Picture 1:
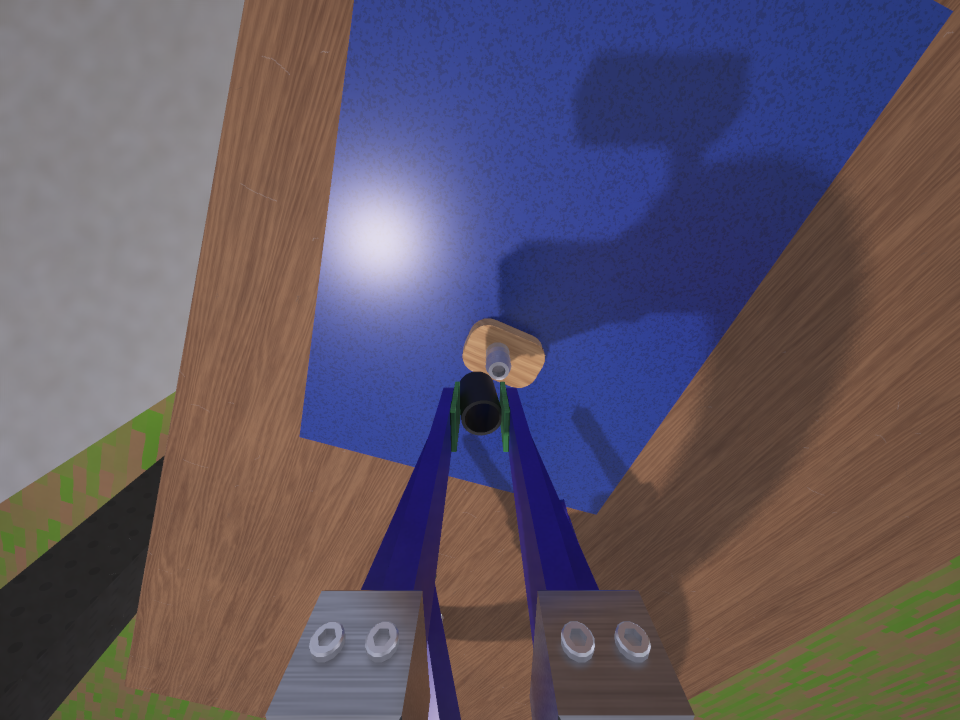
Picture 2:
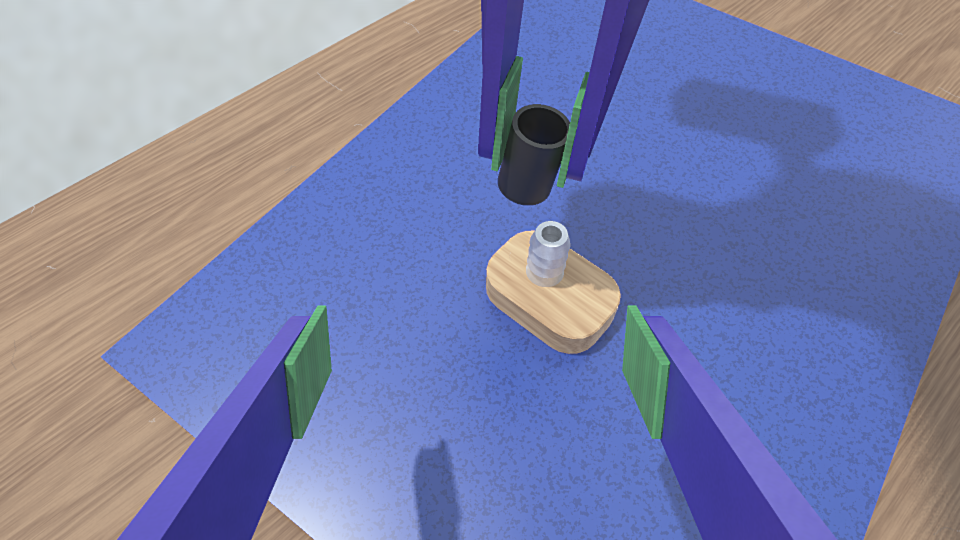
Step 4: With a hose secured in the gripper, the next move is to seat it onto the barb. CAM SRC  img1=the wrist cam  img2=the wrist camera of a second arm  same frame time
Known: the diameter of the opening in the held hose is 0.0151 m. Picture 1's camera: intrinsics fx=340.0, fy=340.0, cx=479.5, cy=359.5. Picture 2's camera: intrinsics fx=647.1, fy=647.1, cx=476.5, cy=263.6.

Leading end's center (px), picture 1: (476, 387)
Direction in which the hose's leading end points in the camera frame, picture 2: [-0.14, 0.54, 0.83]
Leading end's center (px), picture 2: (524, 184)

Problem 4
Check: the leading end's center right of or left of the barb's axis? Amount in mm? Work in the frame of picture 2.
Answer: Left, 11.7 mm

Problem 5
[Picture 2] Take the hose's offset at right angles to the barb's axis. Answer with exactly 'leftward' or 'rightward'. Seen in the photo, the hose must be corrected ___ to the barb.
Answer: rightward
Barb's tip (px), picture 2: (551, 233)
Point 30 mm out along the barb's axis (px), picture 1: (500, 400)
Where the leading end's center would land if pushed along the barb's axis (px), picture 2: (520, 222)
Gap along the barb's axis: 20.3 mm
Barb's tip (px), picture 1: (498, 371)
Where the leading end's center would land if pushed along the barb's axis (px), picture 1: (477, 368)
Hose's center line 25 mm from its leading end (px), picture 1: (481, 415)

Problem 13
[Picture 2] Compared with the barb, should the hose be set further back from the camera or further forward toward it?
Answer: Further forward

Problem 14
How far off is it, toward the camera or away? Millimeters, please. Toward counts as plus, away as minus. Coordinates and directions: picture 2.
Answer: -3.2 mm

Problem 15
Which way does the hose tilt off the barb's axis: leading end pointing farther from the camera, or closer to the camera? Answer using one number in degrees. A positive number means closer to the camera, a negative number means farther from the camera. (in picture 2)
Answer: 0.0
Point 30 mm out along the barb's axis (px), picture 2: (562, 176)
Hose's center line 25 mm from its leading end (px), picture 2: (540, 130)

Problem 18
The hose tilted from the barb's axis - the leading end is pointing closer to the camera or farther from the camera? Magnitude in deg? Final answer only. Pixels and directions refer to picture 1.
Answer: Farther, 0.9 degrees

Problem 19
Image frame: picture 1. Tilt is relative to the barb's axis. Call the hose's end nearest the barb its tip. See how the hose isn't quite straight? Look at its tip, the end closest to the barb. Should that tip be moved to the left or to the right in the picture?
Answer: Right

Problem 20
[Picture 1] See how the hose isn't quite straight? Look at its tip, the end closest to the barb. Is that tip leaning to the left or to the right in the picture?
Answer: Left
